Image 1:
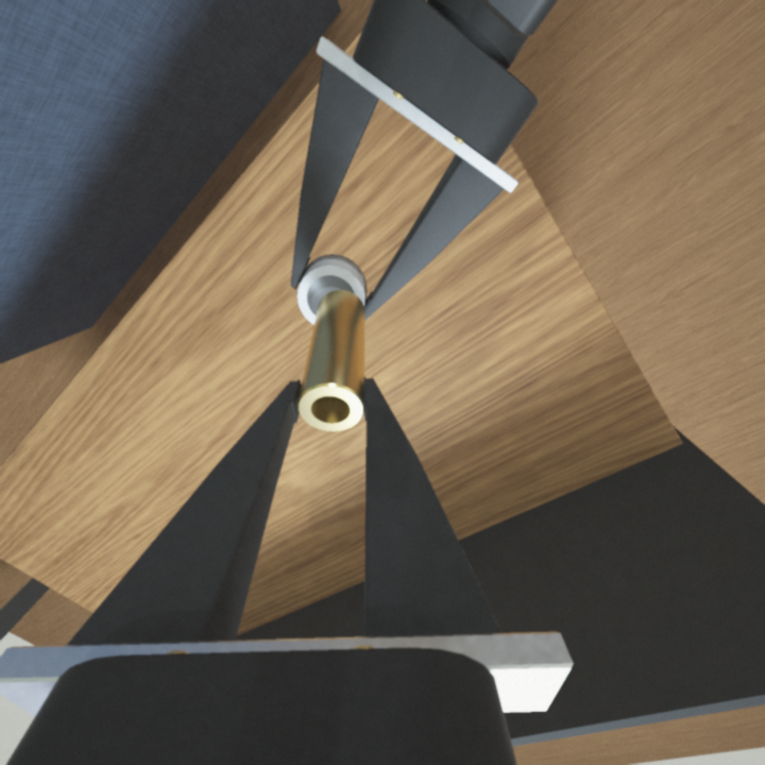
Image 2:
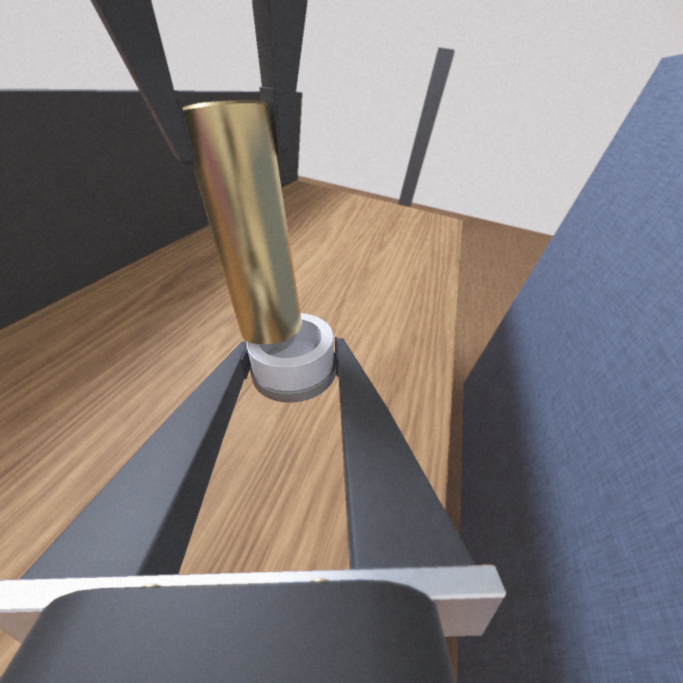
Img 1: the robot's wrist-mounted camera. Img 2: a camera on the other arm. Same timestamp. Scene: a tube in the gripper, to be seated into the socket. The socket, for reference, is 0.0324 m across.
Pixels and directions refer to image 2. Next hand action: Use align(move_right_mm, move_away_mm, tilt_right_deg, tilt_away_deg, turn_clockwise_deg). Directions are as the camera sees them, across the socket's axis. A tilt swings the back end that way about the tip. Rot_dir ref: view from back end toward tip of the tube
align(8.4, -4.2, 2, -7, 0)
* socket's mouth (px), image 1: [331, 299]
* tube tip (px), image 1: [341, 311]
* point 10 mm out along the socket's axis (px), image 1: [329, 305]
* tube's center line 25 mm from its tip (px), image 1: [339, 332]
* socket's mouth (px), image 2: [290, 336]
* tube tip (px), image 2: [271, 327]
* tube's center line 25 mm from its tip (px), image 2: [261, 281]
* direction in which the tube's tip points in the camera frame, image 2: [0.09, 0.84, 0.54]
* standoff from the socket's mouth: 4.4 mm
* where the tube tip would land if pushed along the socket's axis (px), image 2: [273, 334]
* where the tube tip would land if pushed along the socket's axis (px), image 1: [341, 309]

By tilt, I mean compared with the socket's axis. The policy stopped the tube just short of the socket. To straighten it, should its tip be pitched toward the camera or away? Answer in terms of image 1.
Its tip should be pitched away from the camera.
